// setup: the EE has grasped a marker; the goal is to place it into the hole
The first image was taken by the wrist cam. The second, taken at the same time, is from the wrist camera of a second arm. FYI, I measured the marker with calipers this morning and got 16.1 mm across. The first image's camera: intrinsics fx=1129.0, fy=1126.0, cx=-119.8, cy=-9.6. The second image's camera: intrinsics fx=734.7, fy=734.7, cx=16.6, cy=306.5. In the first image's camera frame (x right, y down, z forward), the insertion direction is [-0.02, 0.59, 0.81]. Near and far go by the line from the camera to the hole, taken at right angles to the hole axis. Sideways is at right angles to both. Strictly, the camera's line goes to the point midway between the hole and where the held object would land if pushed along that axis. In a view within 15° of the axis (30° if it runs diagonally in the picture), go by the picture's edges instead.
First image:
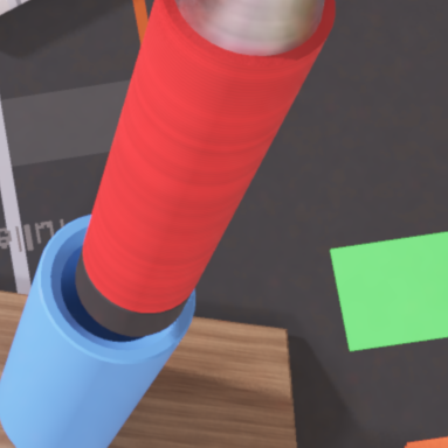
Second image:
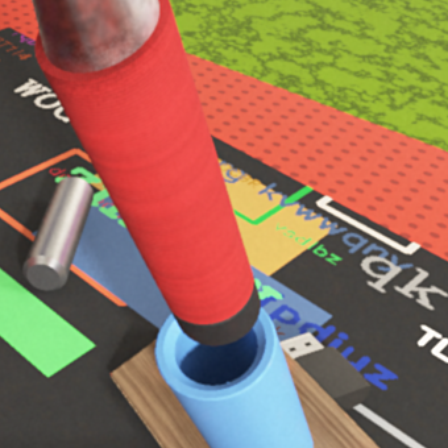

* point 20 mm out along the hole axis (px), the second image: (189, 295)
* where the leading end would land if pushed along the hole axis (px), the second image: (228, 332)
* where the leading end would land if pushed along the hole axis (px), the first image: (117, 308)
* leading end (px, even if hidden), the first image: (129, 284)
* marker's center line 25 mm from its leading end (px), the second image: (189, 241)
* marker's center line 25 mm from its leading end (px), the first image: (159, 210)
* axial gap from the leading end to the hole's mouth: 9.5 mm
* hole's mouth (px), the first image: (116, 284)
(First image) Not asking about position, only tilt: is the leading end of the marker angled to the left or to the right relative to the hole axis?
right
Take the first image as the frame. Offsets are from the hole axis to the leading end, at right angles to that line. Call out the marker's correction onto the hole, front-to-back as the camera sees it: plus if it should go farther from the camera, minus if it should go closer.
+3.4 mm
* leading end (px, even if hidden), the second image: (218, 309)
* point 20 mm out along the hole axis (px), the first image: (143, 231)
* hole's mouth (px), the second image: (213, 343)
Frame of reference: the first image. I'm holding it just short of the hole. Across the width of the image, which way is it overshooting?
To the right.
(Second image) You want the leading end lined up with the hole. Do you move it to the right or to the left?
left
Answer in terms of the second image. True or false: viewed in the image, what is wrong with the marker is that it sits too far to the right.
True
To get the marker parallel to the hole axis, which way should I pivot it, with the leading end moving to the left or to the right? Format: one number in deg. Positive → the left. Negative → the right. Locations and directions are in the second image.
-0.7
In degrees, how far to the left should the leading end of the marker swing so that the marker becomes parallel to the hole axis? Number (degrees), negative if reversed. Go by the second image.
-0.7
